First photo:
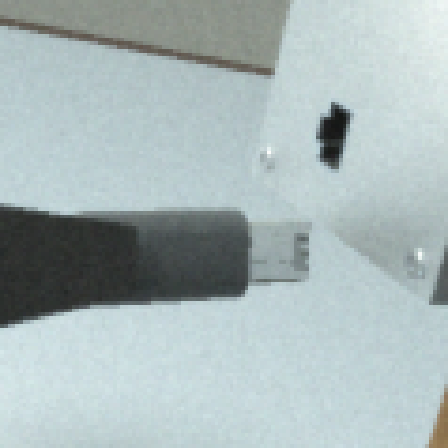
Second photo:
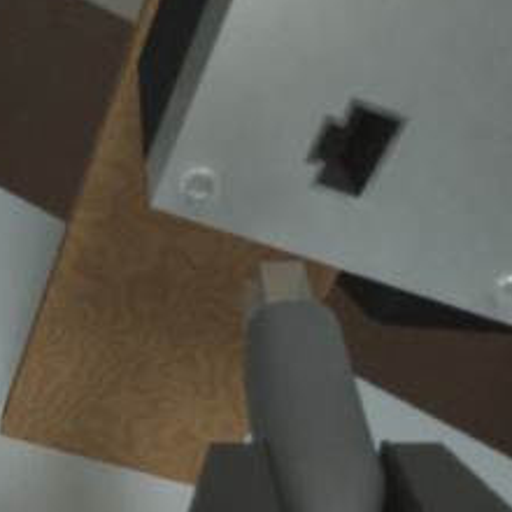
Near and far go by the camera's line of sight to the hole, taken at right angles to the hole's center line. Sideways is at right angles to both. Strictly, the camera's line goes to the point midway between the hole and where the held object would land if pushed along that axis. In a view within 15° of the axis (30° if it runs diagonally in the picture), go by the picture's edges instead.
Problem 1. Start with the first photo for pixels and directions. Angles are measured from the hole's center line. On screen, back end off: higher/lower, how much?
Lower, 2°
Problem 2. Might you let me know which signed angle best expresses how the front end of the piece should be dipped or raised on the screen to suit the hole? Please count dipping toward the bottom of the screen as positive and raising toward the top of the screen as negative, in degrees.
+2°
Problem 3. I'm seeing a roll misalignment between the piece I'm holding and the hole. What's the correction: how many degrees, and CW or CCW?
19° CW
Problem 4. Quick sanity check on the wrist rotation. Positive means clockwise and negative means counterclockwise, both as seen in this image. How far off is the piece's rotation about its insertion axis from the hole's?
-19°
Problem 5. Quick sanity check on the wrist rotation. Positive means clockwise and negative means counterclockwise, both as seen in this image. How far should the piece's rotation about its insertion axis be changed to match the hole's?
19°
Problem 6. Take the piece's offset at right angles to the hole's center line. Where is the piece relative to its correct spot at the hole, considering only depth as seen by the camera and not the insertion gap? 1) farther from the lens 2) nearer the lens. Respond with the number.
1
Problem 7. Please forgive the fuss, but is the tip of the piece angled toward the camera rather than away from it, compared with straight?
Yes
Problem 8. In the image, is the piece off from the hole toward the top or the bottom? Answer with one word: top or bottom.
bottom
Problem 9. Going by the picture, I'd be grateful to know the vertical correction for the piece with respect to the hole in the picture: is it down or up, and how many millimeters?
Up, 22 mm
